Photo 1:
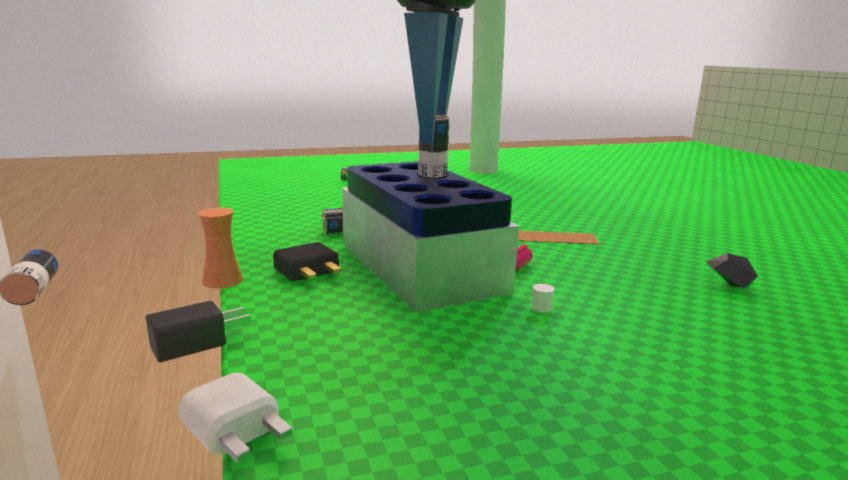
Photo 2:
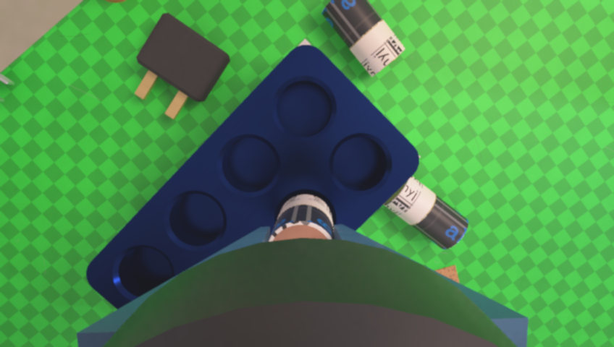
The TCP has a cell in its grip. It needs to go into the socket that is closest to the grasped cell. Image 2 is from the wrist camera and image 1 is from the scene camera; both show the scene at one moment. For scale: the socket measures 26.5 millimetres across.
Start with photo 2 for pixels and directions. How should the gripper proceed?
Swing the cell's back end 3° to the right, pivoting on its leading end. Then push it straight in.
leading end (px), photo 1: (432, 173)
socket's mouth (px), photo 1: (432, 174)
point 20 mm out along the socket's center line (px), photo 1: (433, 152)
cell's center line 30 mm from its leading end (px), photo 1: (433, 140)
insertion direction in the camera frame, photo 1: [-0.02, 0.95, 0.32]
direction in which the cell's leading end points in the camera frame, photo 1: [-0.02, 0.93, 0.37]
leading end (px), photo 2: (305, 220)
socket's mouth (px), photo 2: (305, 219)
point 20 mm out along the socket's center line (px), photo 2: (306, 230)
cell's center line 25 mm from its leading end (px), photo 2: (303, 235)
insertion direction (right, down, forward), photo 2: [-0.02, -0.14, 0.99]
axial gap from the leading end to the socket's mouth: 1 mm
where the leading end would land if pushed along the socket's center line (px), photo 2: (305, 220)
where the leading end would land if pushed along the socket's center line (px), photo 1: (432, 174)
